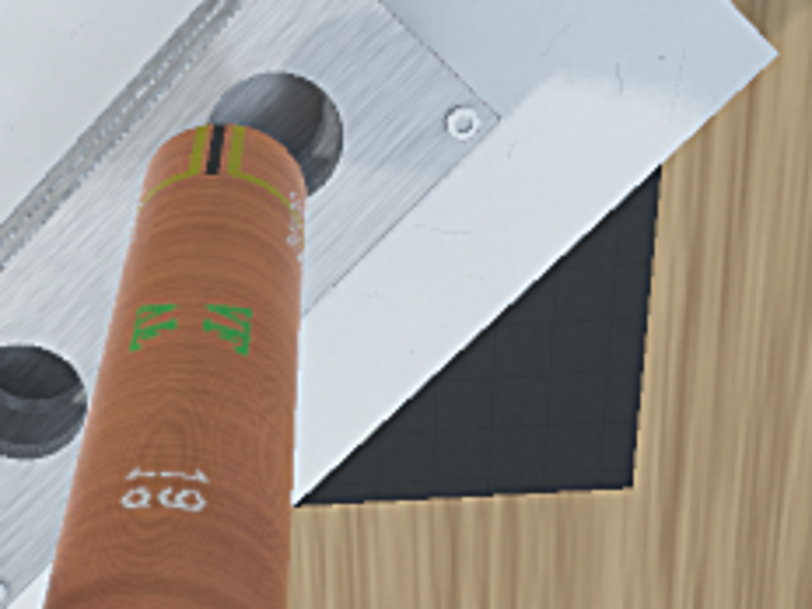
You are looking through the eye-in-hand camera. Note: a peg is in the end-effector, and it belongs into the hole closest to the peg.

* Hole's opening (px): x=273, y=141
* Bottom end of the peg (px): x=223, y=194
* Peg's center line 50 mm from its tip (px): x=192, y=420
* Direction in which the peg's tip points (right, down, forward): [0.12, -0.60, 0.79]
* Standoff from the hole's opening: 36.4 mm
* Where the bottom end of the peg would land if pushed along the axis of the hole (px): x=212, y=135
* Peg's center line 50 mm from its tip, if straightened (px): x=249, y=320
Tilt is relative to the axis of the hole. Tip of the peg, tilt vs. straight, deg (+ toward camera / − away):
14.0°
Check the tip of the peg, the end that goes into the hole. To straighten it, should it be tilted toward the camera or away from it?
Away from it
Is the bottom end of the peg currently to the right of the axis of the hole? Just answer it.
No
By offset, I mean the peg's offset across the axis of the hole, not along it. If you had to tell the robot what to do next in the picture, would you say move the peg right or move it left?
I'd say move it right.
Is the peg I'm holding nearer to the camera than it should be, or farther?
It's nearer than it should be.
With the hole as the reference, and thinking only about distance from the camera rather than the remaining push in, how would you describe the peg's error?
Closer to the camera than the target
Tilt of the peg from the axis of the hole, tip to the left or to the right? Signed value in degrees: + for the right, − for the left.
+12.0
